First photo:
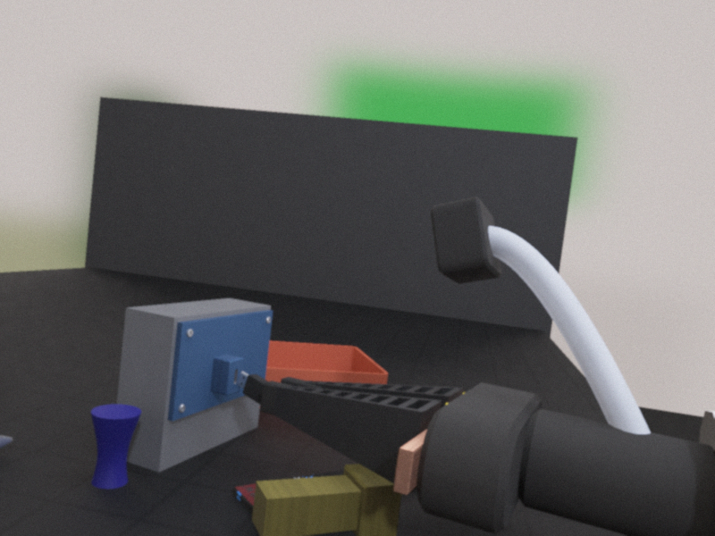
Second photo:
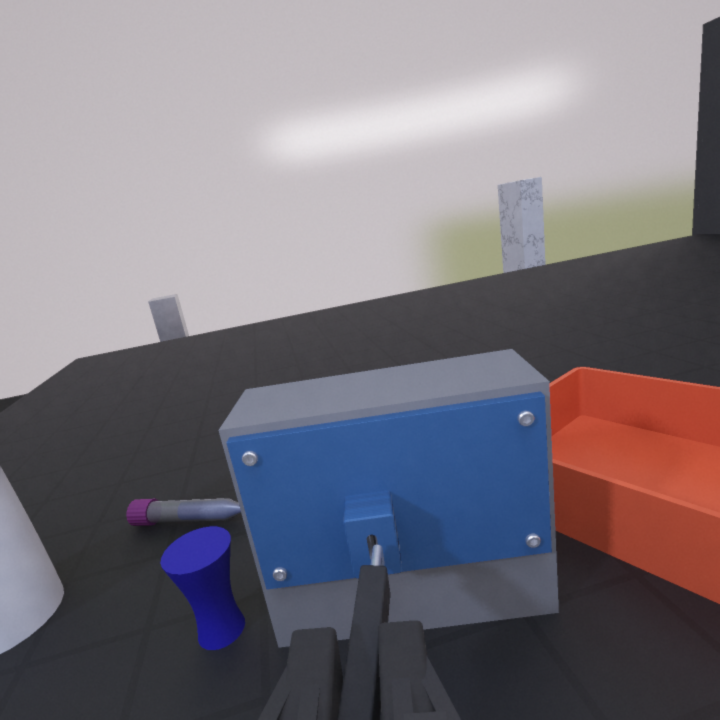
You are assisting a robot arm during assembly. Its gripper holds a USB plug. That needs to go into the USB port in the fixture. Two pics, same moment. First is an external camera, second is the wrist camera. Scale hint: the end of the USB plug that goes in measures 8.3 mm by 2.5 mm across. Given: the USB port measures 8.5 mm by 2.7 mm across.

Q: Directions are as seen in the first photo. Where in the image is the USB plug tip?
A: [240, 377]

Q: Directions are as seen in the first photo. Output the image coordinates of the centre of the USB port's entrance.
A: [235, 376]

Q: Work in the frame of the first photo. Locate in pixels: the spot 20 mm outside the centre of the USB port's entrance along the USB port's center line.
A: [266, 384]

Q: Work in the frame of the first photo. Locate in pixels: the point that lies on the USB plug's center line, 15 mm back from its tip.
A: [259, 389]

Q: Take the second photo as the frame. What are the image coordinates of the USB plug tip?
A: [378, 554]

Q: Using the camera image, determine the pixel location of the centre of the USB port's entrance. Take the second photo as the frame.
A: [373, 548]

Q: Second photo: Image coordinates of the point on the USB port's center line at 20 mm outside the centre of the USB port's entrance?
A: [375, 609]

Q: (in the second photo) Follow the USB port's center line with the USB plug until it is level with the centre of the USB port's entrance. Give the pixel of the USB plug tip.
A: [378, 549]

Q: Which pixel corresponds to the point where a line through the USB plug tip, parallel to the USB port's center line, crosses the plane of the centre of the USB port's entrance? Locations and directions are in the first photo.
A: [237, 377]

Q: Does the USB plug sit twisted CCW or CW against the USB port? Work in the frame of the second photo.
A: It sits twisted 3° CW.

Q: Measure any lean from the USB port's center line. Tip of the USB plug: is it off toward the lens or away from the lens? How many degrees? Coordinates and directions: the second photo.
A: Toward the lens, 13°

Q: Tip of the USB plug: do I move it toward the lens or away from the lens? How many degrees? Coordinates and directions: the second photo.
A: Away from the lens, 13°

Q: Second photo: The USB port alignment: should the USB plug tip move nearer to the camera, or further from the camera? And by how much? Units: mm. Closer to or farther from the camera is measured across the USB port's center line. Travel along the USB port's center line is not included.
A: nearer, 0.4 mm

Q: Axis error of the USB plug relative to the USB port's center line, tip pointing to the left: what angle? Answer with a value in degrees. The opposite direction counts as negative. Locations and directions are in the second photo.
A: -9

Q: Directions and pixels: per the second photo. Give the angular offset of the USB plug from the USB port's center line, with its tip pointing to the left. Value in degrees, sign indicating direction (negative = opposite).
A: -9
